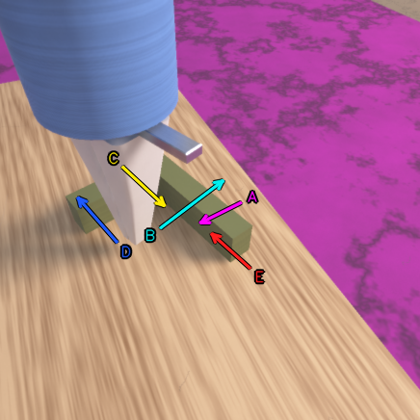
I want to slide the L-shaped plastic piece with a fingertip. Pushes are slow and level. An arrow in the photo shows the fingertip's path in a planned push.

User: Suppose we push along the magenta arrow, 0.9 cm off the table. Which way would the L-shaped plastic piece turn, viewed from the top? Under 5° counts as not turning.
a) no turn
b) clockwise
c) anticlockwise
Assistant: b
